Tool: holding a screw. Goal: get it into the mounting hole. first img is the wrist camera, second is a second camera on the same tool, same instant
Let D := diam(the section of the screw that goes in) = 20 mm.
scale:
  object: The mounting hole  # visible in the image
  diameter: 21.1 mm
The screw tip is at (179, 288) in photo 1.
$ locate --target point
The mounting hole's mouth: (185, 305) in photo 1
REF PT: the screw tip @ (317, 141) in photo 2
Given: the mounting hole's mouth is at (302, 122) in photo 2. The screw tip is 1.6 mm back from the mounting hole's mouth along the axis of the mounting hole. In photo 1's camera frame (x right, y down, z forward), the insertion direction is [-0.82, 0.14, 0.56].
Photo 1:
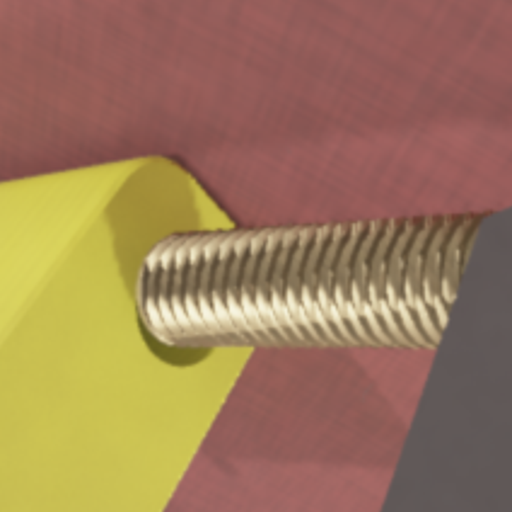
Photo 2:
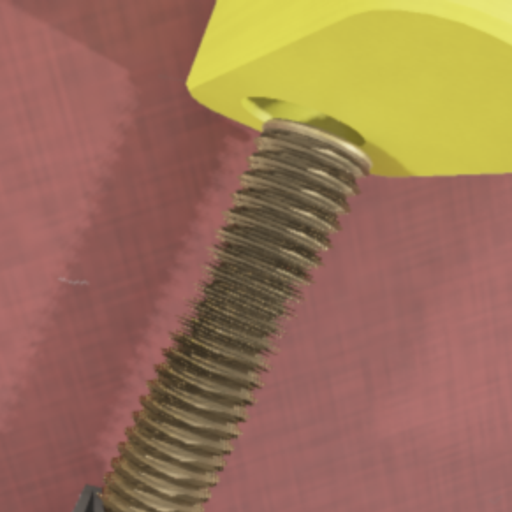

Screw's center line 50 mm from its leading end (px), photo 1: (408, 281)
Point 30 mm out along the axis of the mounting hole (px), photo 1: (308, 299)
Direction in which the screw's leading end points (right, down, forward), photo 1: [-0.84, 0.11, 0.53]
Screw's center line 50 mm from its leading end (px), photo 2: (190, 412)
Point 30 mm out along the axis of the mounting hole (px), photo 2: (230, 296)
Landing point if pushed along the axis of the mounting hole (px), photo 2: (321, 132)
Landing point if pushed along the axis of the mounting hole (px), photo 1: (173, 288)
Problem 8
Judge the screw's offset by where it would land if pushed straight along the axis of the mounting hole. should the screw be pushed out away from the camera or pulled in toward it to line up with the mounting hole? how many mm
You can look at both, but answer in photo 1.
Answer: pushed out away from the camera, 3 mm
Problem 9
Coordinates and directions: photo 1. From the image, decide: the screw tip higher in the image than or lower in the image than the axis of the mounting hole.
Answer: Higher
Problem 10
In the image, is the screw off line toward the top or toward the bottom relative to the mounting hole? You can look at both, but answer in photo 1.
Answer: Toward the top
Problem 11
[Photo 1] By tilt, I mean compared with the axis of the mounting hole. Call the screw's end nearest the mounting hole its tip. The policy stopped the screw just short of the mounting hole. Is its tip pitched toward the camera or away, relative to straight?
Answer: Its tip is pitched toward the camera.
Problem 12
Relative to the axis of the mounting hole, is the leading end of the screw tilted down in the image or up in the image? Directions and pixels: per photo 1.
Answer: Up
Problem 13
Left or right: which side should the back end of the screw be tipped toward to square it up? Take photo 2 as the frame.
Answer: Right
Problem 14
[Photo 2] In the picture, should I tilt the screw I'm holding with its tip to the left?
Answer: Yes
